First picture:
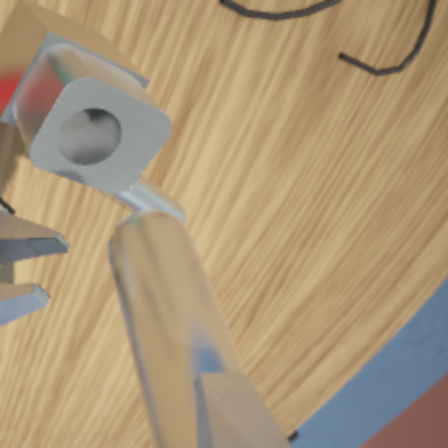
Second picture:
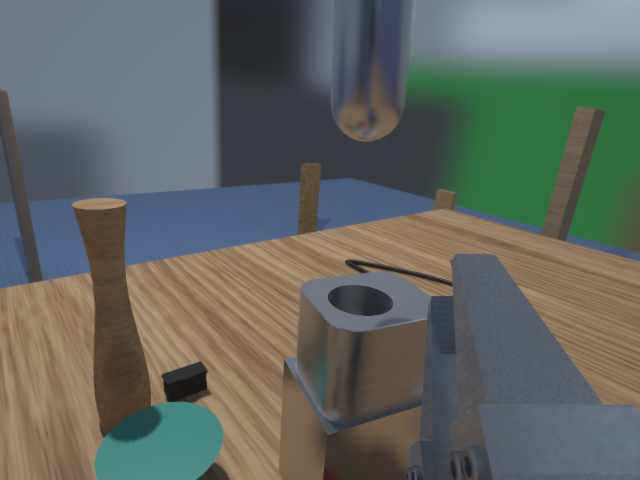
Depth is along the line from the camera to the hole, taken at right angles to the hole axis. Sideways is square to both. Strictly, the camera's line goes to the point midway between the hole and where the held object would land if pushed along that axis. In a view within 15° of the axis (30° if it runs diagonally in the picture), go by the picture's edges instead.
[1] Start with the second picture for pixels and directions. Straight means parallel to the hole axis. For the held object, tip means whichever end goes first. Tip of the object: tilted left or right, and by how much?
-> Right by 2°
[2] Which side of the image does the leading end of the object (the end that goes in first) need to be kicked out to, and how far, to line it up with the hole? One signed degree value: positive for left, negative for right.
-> 2°
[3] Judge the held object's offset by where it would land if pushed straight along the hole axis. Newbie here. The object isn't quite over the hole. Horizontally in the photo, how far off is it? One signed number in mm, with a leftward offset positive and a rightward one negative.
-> +5 mm
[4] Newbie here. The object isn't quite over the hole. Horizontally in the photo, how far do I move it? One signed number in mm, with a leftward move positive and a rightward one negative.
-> -5 mm
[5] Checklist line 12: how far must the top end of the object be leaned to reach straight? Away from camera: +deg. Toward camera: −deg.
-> 6°
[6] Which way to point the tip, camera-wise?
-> Toward the camera.
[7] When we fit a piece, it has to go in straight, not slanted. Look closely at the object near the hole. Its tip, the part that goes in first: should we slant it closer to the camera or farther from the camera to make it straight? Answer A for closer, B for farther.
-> A
